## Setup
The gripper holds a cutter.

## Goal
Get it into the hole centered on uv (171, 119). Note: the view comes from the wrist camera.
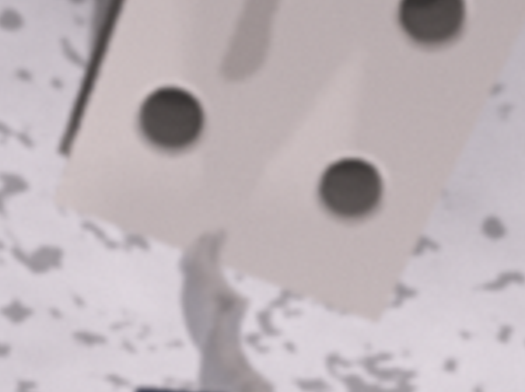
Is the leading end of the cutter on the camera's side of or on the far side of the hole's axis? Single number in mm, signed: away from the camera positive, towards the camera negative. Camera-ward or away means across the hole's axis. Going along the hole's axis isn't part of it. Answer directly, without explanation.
13.8

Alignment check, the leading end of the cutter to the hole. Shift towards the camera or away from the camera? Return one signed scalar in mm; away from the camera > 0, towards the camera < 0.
-13.8

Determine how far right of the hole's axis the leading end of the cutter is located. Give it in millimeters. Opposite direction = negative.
6.4

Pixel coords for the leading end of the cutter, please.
(202, 251)

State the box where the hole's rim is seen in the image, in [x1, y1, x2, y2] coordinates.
[138, 87, 204, 151]

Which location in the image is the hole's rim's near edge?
(175, 88)

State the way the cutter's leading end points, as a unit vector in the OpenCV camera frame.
[-0.14, -0.50, 0.86]

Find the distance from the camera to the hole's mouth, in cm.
21.4 cm

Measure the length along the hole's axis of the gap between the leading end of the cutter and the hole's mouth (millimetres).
10.6

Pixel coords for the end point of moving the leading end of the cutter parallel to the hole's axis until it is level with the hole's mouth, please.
(205, 221)

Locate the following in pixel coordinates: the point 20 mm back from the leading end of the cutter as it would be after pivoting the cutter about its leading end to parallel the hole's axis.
(196, 316)

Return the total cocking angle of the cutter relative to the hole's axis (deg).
8
